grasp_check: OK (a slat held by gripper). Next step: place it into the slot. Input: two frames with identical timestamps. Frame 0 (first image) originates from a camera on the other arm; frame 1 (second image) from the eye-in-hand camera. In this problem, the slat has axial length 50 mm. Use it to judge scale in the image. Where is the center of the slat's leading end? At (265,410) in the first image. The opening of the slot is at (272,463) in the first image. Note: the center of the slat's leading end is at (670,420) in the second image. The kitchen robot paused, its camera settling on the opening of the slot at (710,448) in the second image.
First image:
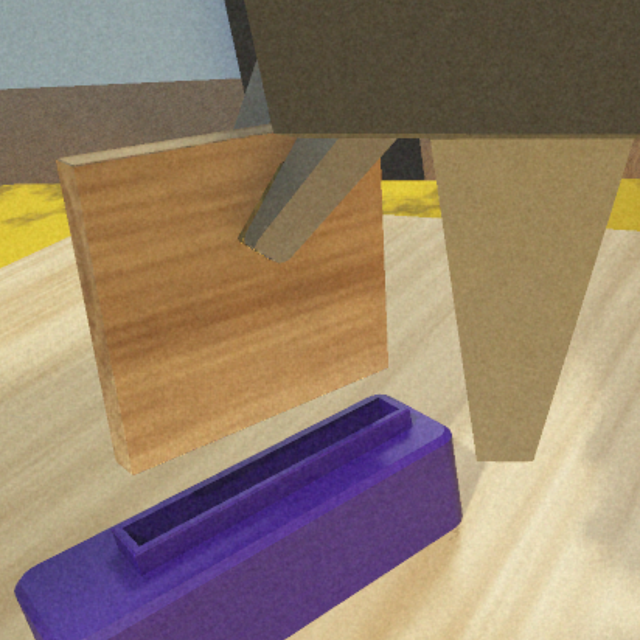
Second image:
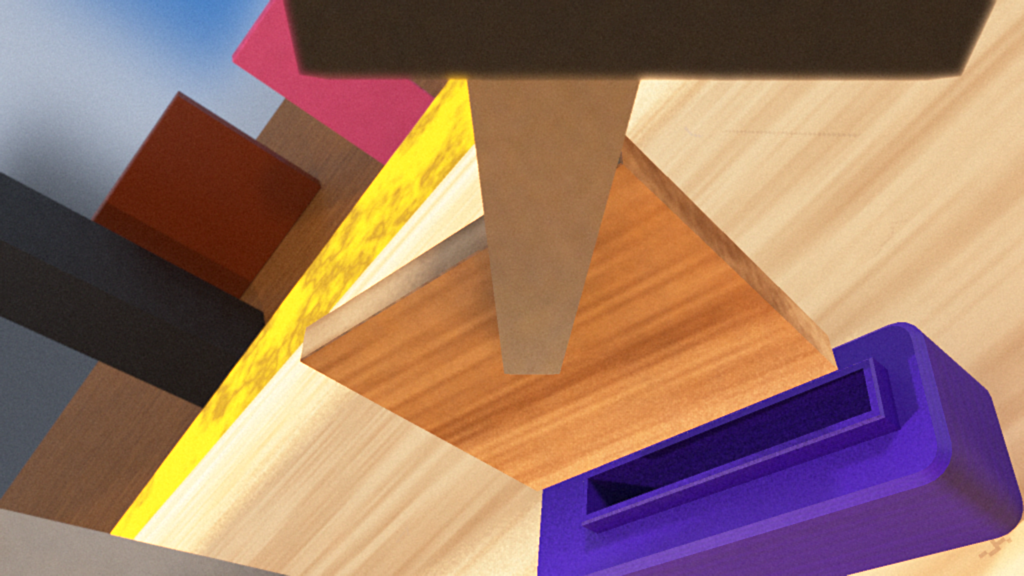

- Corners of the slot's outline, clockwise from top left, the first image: (122,528), (378,397), (399,408), (139,546)
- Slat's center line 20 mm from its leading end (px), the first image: (254,308)
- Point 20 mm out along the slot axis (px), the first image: (248,370)
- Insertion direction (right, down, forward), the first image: [0.09, 0.88, 0.46]
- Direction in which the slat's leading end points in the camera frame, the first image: [-0.01, 0.90, 0.43]
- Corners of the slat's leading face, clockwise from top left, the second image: (537,460), (828,336), (838,370), (538,491)
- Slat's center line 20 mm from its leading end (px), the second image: (591,364)
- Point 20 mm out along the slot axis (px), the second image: (627,397)
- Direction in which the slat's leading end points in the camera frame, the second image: [0.66, 0.48, 0.57]
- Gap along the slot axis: 11.3 mm
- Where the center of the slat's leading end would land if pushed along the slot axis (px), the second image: (716,449)
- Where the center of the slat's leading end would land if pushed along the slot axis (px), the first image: (278,461)
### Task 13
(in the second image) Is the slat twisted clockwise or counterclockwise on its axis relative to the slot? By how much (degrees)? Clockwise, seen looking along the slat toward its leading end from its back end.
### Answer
4.1 deg counterclockwise
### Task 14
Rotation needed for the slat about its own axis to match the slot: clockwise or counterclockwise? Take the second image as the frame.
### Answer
Clockwise
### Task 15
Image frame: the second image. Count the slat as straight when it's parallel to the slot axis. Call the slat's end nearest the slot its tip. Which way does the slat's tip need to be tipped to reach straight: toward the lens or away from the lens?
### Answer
Toward the lens, by 6.1°.
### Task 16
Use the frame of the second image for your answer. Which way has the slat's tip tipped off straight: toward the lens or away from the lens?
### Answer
Away from the lens, by 6.1°.
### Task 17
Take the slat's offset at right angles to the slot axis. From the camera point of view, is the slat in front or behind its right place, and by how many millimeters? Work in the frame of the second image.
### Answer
In front, 1.1 mm
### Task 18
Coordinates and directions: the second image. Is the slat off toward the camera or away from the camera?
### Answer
toward the camera
